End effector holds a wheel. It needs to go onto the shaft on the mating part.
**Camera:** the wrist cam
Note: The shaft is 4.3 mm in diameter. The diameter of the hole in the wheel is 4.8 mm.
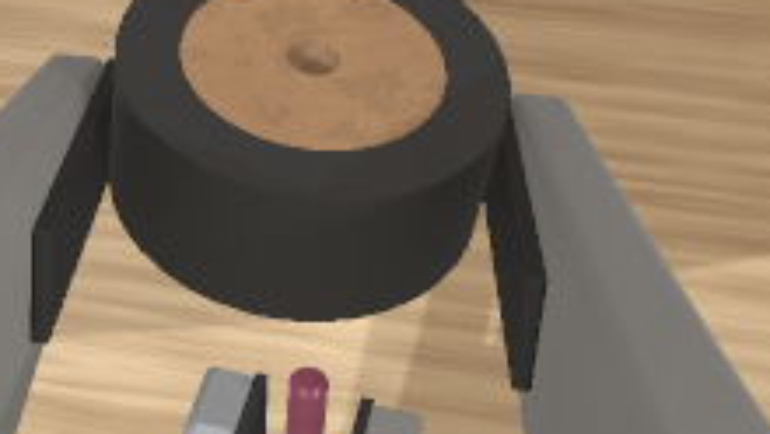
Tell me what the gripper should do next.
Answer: Tilt the wheel's back end 4° left and 2° to the far side, pivoting on its leading end. Move the wheel 3 mm right. Then slide it straight on.
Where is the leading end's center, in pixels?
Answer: (292, 183)
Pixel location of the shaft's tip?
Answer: (309, 378)
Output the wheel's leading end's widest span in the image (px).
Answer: 370 px
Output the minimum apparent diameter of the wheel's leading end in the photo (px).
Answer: 260 px
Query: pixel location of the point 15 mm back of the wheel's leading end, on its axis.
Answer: (312, 65)
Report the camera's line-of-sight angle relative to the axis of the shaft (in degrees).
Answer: 41°
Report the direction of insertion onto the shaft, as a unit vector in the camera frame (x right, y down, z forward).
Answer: [-0.02, 0.80, 0.60]
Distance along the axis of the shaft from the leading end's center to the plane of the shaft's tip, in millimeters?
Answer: 28 mm
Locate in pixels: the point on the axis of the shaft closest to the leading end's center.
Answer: (324, 187)
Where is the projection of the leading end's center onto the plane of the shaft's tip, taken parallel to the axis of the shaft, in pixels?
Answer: (280, 374)
